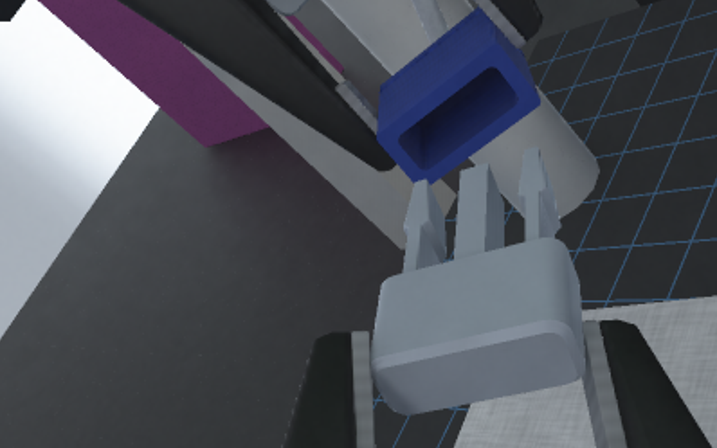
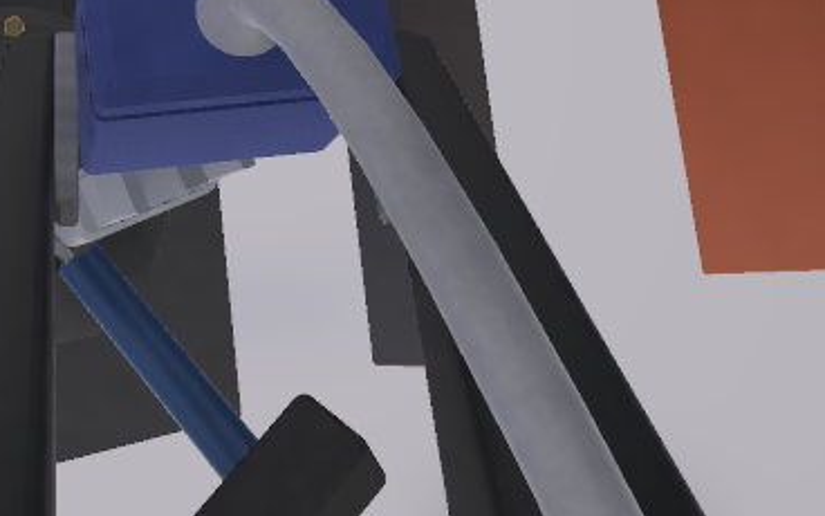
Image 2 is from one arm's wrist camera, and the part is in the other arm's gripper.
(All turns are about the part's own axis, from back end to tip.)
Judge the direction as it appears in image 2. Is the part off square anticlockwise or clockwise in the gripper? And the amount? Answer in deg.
22 degrees clockwise
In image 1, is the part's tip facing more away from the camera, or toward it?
away
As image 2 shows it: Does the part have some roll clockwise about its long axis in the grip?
yes
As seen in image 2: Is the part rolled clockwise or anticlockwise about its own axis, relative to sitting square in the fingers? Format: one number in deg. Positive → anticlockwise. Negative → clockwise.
-22
